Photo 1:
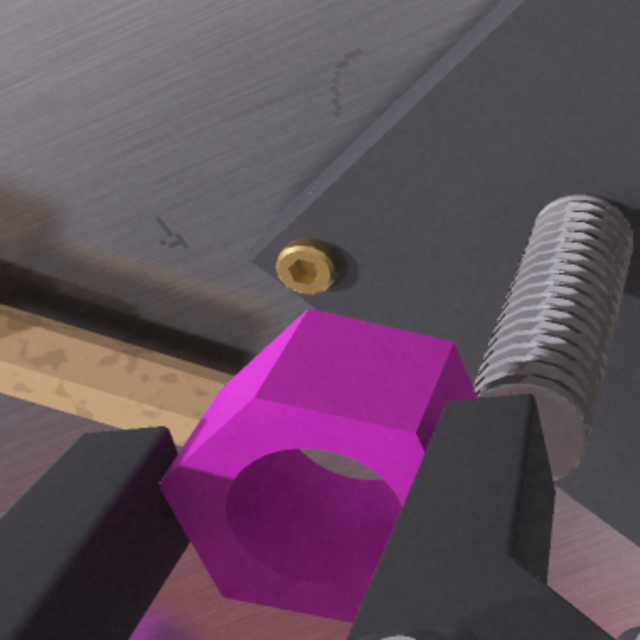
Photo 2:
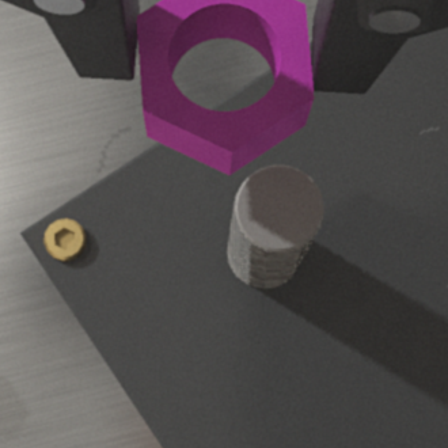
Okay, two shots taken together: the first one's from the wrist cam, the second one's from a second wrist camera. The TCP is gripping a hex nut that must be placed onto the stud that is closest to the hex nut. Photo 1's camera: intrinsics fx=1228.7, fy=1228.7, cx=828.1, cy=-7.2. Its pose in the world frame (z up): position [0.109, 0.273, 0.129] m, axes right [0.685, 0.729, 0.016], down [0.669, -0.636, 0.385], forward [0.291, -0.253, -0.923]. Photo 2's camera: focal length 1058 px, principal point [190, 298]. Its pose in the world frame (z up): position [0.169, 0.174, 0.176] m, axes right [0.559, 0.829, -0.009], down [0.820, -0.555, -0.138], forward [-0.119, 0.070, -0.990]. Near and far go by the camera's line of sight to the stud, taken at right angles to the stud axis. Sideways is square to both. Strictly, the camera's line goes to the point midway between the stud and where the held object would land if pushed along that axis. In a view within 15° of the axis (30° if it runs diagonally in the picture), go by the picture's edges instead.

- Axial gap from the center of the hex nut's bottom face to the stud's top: 10 mm
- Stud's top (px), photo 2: [279, 207]
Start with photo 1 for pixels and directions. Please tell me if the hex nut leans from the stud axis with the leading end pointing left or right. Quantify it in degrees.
0°
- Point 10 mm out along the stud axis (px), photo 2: [285, 188]
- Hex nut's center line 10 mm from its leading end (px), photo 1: [317, 515]
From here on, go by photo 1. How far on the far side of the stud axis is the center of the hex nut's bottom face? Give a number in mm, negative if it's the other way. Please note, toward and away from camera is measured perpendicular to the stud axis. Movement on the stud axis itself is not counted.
-7
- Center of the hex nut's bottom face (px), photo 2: [222, 88]
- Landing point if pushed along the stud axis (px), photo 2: [221, 113]
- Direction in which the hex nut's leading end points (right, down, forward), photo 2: [0.01, 0.15, 0.99]
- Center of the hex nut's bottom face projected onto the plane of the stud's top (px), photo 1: [401, 338]
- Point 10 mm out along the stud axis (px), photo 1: [497, 525]
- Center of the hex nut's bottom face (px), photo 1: [363, 418]
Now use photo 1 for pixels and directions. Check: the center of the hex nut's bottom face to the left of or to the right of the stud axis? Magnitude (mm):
13 mm left
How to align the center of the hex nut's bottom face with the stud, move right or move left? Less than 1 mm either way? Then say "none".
Right
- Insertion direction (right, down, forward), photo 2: [0.01, 0.14, 0.99]
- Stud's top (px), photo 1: [523, 439]
